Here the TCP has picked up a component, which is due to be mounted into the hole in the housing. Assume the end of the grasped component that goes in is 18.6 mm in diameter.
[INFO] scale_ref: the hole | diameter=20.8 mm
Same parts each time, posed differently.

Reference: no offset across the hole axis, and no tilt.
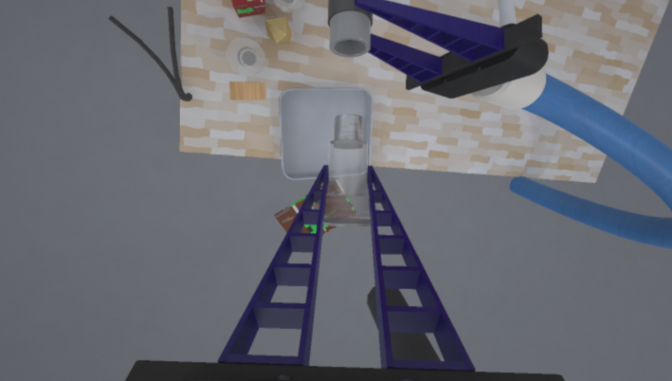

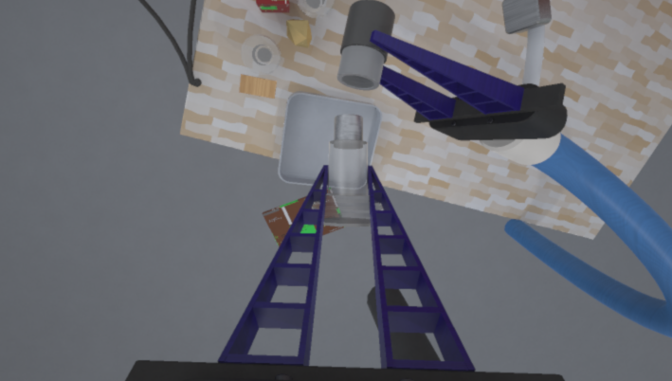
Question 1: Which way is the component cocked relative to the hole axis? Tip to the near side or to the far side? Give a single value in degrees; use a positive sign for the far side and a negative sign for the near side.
1
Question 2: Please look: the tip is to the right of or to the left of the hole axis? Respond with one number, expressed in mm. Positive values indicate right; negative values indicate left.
-1
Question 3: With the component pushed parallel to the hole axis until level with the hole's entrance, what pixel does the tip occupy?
(355, 85)

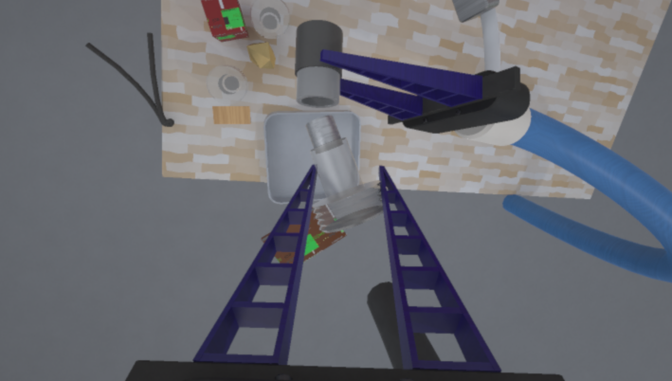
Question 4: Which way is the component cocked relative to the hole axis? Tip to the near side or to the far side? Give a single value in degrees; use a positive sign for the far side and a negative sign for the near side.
-2
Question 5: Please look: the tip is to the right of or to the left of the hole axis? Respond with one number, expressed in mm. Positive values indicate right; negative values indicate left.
1
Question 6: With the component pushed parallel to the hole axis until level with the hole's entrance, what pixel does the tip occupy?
(319, 103)

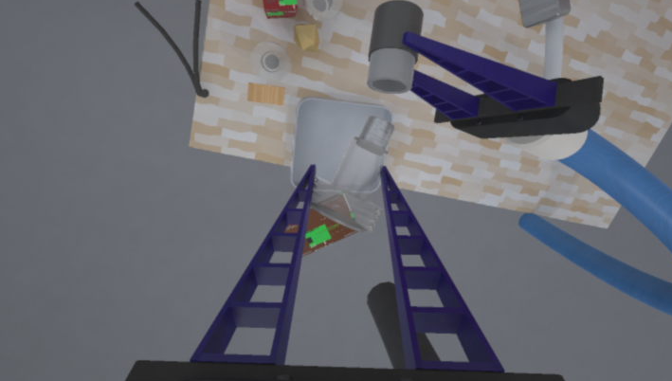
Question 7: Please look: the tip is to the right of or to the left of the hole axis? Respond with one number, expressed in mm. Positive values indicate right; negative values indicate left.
-1
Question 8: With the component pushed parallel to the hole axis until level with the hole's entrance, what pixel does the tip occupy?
(386, 92)

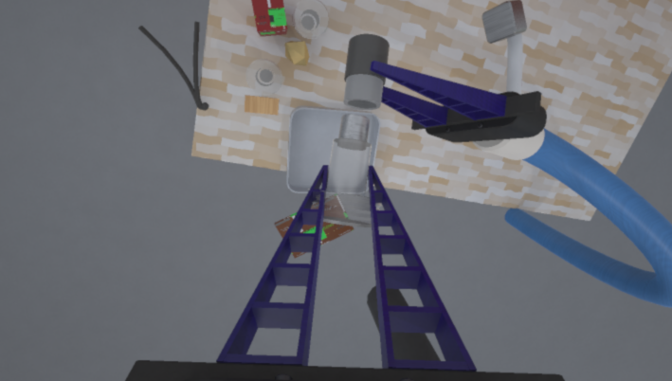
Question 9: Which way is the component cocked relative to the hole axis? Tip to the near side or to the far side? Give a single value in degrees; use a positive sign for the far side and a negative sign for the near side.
2
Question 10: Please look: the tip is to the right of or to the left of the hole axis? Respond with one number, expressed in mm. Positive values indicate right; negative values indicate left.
-3
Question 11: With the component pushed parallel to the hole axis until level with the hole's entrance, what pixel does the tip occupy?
(358, 95)

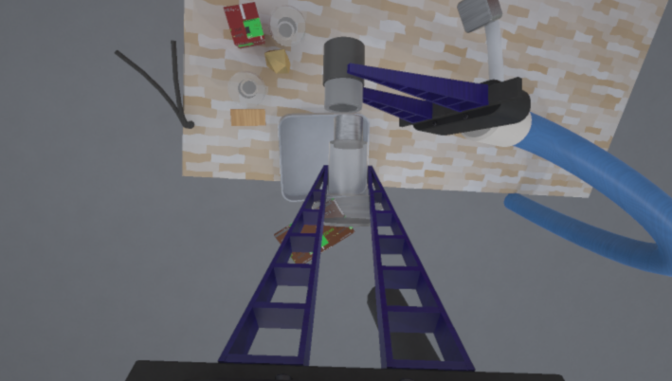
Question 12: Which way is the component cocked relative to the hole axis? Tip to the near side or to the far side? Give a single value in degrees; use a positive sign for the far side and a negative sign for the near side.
0
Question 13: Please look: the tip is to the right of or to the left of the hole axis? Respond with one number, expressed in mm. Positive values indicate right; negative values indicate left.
4
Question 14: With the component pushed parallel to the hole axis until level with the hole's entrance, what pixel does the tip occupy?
(348, 101)

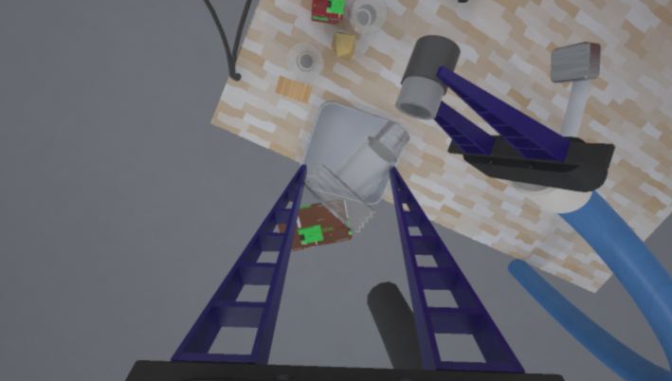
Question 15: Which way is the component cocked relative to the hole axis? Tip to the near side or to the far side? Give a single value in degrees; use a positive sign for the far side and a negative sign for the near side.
4
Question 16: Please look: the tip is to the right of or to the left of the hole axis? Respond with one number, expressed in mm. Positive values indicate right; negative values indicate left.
-5
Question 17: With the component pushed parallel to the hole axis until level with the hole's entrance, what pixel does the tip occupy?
(407, 107)

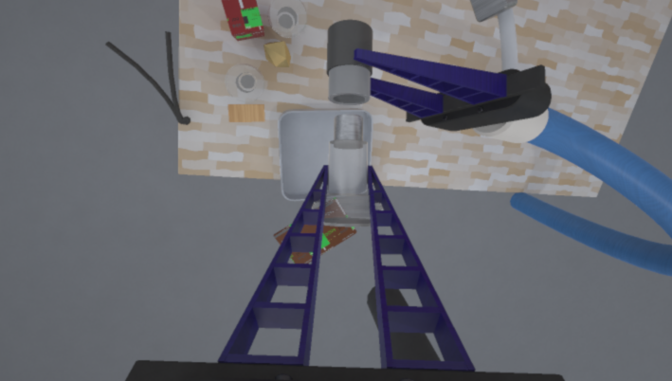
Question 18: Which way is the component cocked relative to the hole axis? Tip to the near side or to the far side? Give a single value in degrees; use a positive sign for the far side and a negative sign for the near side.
0
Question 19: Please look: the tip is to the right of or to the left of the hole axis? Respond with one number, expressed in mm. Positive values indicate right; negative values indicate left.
0
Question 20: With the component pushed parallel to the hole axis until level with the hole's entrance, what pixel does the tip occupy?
(349, 99)
